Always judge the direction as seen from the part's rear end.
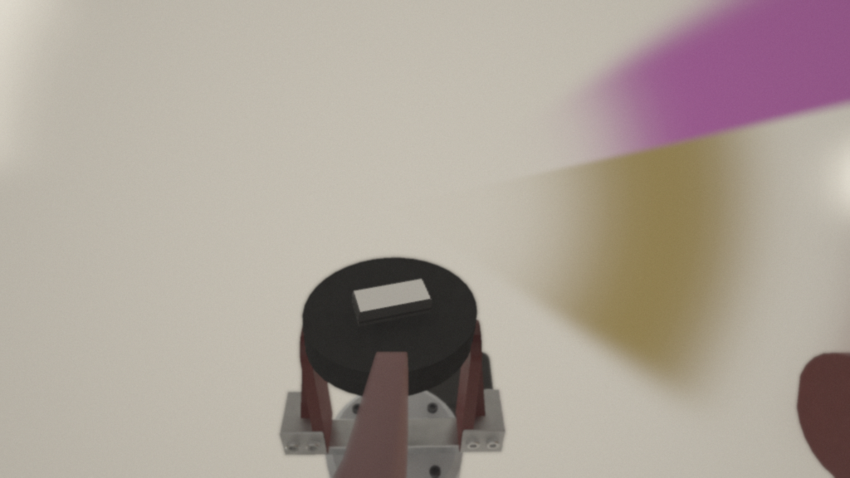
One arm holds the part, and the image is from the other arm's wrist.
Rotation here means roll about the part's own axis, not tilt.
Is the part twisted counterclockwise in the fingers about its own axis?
no
